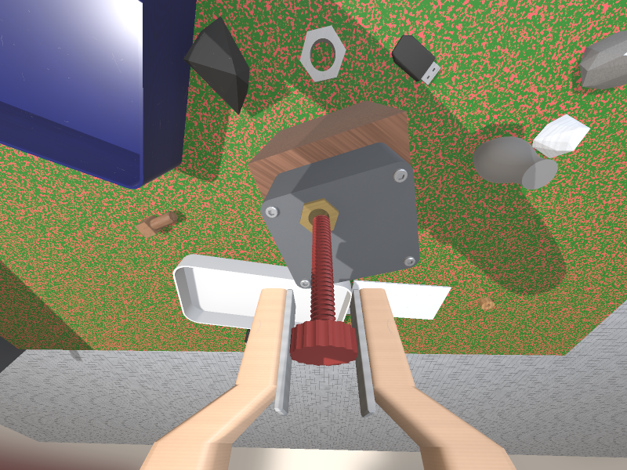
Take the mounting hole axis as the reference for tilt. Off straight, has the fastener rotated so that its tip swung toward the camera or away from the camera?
Toward the camera

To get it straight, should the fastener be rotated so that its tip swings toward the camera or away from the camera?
Away from the camera

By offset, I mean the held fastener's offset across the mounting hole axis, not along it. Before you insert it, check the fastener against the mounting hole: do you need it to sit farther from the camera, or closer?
Closer

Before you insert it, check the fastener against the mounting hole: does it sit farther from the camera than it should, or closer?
Farther

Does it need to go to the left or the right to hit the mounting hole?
left
